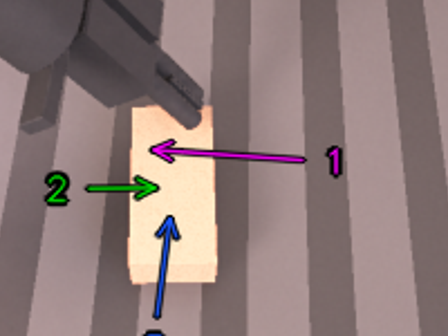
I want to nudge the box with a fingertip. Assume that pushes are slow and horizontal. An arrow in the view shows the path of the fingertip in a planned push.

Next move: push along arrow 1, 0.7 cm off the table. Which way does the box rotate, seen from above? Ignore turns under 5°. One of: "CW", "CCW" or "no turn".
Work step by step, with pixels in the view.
The push goes from [302, 160] to [153, 149].
In the view, it goes mostly left.
The center of mass is at [172, 192].
The push's line passes above the center of mass.
Pushing left, above the center of mass, turns it counterclockwise.
Answer: CCW
